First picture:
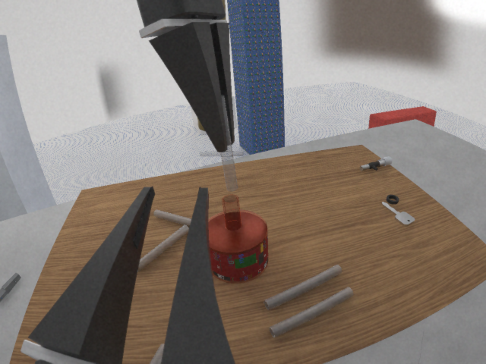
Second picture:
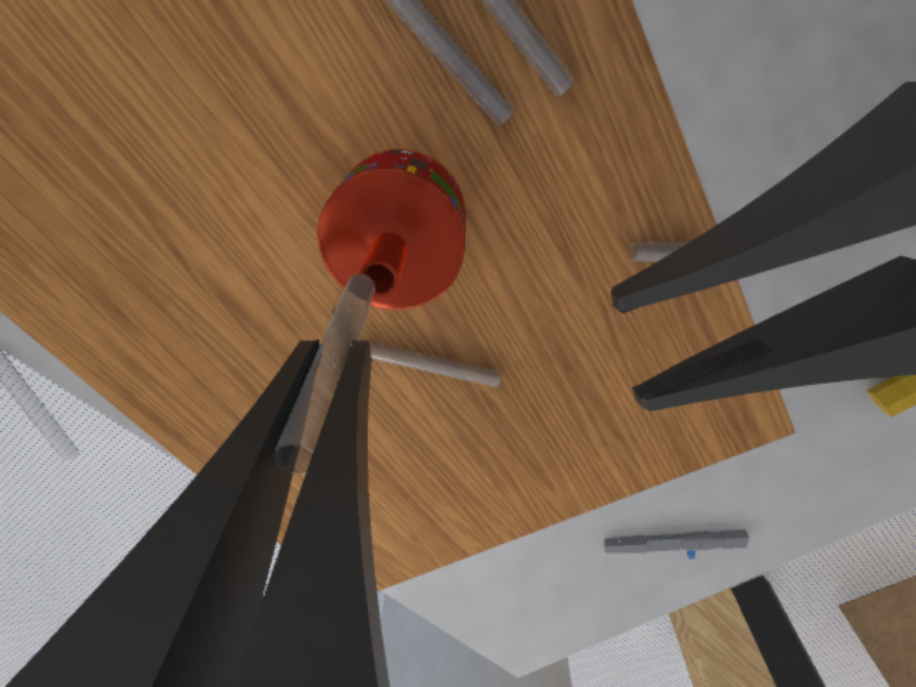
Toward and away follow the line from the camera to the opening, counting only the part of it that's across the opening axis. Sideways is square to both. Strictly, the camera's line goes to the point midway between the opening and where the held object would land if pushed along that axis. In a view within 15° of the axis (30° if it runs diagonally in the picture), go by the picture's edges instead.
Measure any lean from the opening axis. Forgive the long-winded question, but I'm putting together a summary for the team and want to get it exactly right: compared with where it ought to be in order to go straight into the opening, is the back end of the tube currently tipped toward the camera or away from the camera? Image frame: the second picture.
Away
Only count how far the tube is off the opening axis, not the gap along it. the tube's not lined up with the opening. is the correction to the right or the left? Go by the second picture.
to the right
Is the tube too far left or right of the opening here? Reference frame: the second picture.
left
